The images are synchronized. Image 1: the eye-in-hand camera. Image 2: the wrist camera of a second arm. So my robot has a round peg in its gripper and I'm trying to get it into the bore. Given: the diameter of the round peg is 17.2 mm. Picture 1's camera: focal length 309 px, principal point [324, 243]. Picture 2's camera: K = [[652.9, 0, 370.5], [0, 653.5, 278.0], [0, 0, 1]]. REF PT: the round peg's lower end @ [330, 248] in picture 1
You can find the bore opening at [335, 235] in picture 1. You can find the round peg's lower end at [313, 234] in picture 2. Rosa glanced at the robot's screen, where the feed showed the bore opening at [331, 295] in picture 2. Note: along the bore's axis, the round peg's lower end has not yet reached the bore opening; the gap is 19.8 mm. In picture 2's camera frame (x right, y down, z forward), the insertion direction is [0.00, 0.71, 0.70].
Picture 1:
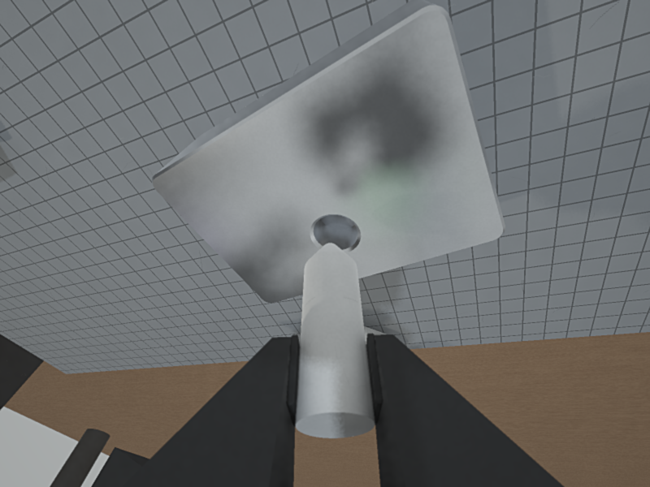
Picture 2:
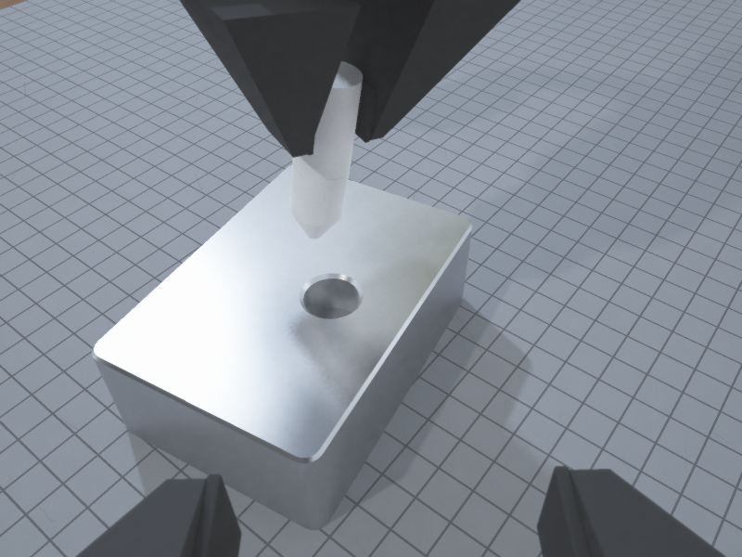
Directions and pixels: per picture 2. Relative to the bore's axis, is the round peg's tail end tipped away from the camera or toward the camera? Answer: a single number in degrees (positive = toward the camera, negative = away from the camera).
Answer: -1.1
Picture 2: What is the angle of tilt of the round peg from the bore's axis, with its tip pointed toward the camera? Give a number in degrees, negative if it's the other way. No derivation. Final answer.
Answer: +1.1
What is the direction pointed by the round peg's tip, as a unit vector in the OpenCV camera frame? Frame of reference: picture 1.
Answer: [-0.01, -0.68, 0.73]
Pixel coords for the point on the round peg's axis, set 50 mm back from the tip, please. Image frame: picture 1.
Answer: [334, 397]
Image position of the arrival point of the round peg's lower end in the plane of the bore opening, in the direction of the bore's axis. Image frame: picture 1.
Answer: [336, 215]
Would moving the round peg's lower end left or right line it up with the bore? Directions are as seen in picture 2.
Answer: Right
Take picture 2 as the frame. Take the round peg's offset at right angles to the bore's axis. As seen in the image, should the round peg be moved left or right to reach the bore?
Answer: Right
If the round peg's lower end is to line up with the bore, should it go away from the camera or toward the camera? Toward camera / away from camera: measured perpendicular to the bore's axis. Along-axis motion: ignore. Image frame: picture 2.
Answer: Toward
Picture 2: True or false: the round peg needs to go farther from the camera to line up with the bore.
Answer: False
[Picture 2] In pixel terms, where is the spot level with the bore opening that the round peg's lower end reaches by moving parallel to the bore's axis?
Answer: [317, 277]
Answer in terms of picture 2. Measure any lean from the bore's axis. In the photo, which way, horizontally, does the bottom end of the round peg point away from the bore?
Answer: Left
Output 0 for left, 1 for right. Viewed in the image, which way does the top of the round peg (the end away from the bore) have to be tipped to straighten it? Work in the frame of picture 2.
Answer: 0
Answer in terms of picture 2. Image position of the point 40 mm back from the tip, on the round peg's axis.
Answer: [325, 125]
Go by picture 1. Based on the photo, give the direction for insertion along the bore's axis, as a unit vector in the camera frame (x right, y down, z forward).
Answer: [0.13, -0.64, 0.76]
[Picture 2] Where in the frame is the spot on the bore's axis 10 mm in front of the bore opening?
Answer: [329, 274]
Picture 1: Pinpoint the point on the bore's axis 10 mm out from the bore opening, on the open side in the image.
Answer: [332, 250]
